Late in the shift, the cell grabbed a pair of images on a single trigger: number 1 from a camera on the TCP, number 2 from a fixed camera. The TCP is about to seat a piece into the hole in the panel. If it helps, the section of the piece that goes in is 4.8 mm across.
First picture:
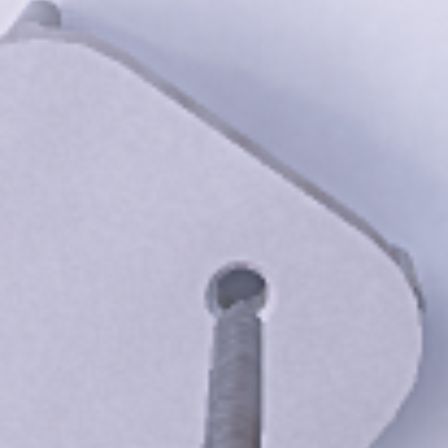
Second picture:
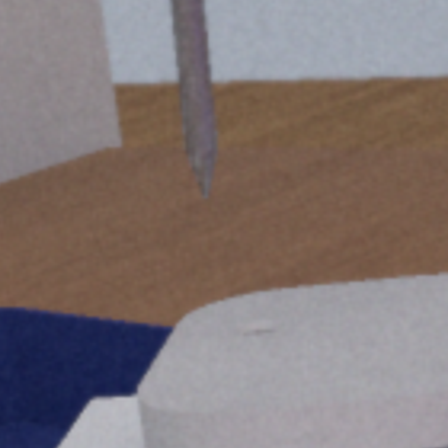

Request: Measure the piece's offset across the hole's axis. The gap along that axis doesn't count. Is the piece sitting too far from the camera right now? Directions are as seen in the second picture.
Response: No
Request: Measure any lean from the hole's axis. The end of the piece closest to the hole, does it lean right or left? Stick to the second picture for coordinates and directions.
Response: It leans left.
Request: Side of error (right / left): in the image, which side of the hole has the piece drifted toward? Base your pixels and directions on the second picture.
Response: Left
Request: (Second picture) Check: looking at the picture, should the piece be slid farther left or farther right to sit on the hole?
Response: Farther right
